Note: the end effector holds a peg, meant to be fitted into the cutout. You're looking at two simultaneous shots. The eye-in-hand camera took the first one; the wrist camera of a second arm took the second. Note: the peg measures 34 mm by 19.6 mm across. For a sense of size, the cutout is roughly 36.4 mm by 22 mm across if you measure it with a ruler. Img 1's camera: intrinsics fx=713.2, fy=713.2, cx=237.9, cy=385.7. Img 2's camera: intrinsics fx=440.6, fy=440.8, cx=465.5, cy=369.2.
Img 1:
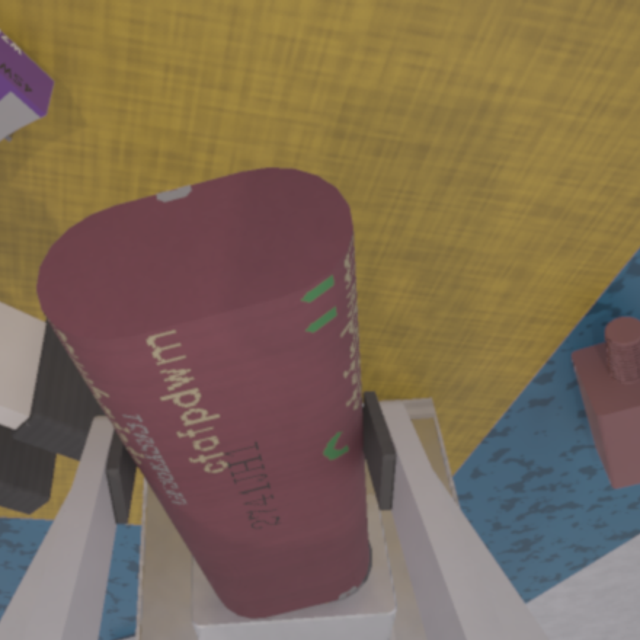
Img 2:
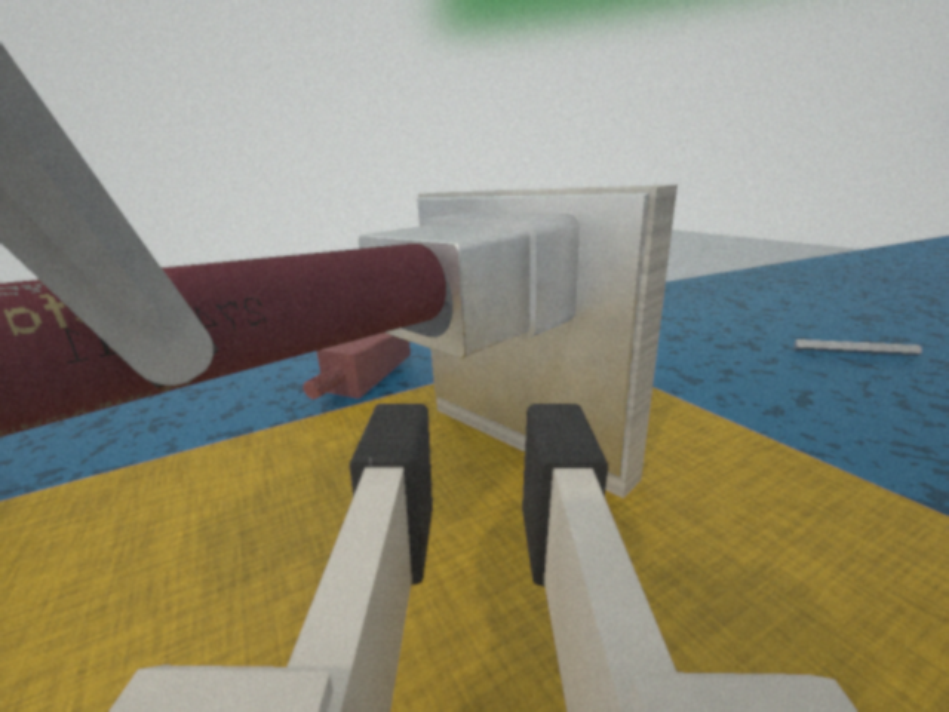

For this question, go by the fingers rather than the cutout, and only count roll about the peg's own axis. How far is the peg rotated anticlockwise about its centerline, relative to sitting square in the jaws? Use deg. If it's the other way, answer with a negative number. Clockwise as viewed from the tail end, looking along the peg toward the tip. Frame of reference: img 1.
9
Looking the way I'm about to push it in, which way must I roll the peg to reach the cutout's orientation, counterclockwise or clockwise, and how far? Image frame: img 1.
Clockwise, 8°.
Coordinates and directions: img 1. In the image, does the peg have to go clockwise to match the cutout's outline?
Yes.
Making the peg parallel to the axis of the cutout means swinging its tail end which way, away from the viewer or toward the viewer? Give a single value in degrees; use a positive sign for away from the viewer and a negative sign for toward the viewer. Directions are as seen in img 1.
4
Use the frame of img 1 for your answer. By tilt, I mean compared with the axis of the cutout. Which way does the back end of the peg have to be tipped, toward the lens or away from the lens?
Away from the lens
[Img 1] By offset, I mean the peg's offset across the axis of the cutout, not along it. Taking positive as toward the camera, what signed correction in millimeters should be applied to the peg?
-2.7 mm
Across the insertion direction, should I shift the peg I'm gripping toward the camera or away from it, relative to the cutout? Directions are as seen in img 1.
I should shift it away from the camera.
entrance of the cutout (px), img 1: (288,556)
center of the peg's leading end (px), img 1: (290,564)
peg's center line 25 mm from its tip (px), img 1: (275,517)
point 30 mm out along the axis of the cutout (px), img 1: (283,487)
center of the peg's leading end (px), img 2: (399,284)
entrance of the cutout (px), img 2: (406,292)
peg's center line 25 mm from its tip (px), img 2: (315,299)
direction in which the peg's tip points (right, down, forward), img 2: [0.66, -0.27, 0.70]
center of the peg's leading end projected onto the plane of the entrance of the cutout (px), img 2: (405,282)
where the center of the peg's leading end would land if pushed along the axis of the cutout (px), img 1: (290,568)
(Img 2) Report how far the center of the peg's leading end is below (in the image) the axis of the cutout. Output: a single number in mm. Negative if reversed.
-2.6
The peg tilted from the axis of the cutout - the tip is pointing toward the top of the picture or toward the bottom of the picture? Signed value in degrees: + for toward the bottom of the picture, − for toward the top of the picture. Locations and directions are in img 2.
2
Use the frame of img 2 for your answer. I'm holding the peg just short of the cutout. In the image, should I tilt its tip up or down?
Up
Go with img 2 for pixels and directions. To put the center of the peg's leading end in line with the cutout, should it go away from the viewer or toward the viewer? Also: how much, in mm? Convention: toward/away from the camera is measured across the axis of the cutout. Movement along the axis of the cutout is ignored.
0.6 mm away
